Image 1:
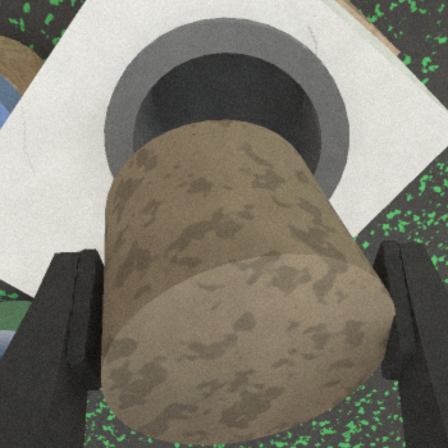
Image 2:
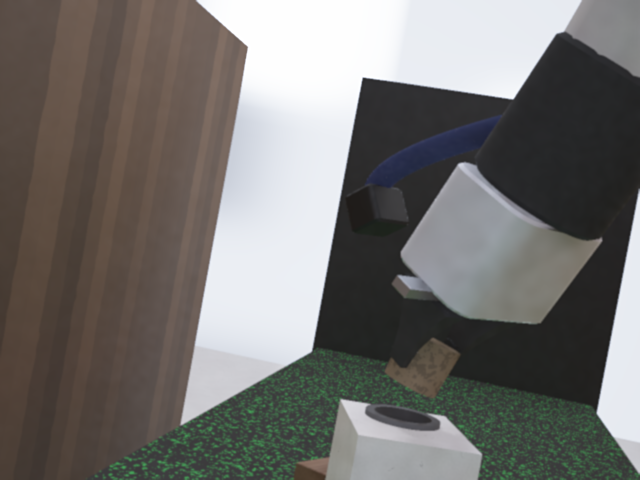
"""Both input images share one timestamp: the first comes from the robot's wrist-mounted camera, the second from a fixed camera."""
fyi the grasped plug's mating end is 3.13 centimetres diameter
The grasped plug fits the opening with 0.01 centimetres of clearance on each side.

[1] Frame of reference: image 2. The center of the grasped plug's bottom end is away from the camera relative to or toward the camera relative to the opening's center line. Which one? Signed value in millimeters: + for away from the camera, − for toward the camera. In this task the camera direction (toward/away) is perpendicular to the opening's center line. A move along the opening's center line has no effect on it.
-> -3.3
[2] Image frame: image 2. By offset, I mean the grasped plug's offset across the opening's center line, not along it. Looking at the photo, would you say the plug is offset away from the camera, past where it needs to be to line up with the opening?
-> No
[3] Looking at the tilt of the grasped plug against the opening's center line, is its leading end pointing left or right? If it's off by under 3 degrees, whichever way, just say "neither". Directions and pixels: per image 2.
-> left
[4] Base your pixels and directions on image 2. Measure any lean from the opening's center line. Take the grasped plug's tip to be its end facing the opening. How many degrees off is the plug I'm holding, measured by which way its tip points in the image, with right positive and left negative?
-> -17°
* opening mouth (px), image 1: (227, 146)
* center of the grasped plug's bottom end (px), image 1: (211, 208)
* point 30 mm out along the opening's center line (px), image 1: (226, 240)
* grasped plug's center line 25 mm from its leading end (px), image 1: (251, 349)
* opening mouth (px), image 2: (403, 414)
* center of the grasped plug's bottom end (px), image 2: (409, 384)
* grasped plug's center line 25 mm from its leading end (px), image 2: (430, 342)
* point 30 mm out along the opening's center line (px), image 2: (413, 360)
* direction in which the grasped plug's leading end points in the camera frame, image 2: [-0.46, 0.89, 0.02]
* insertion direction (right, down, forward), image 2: [-0.18, 0.98, 0.02]
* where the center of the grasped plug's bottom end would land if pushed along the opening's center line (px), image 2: (403, 416)
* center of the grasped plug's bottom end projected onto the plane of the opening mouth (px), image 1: (214, 159)
